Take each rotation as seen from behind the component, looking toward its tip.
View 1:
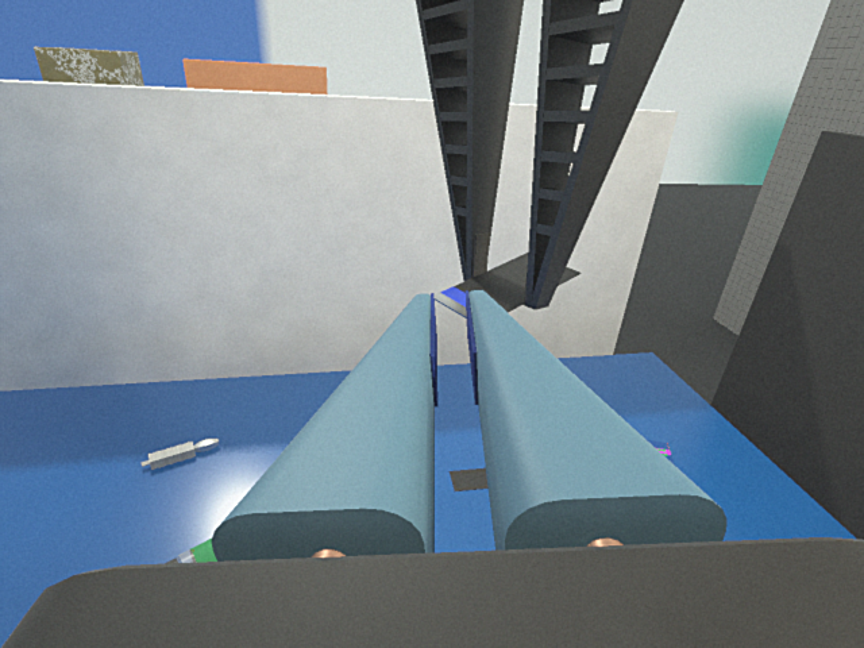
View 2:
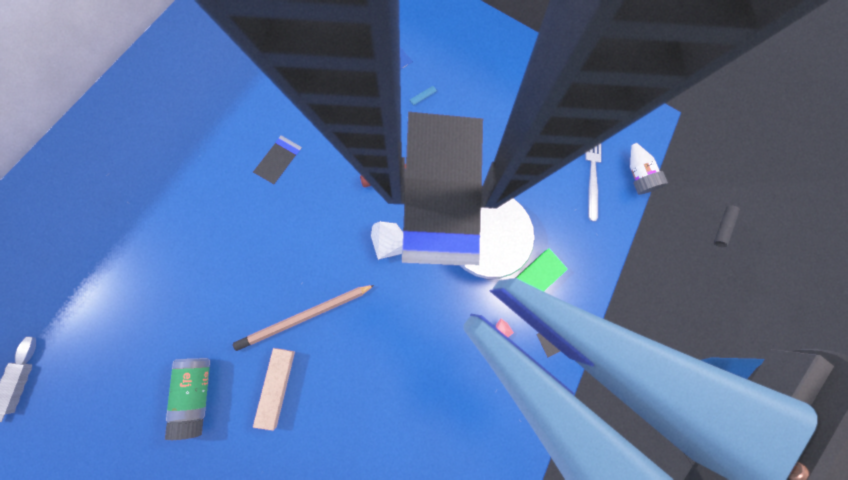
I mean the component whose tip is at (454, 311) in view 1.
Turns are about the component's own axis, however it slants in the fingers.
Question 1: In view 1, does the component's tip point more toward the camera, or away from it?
Toward
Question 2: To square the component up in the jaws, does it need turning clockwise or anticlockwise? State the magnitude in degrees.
Clockwise, 6°
